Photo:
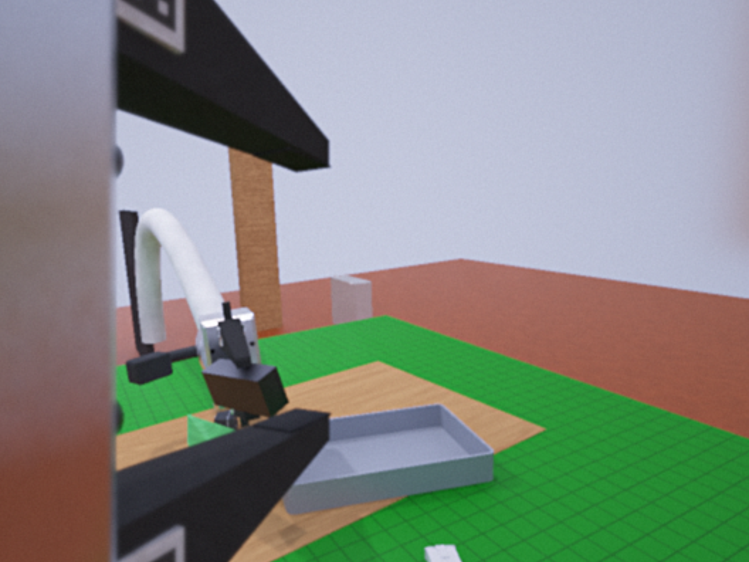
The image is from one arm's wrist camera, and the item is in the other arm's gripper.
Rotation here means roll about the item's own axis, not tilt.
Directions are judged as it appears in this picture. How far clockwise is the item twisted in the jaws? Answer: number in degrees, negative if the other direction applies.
-14

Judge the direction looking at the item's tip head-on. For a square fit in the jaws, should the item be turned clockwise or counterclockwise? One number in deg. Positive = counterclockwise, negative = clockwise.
-14

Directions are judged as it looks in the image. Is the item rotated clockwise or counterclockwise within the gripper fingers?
Counterclockwise

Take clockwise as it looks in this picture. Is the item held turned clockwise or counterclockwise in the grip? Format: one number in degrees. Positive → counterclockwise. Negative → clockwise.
14
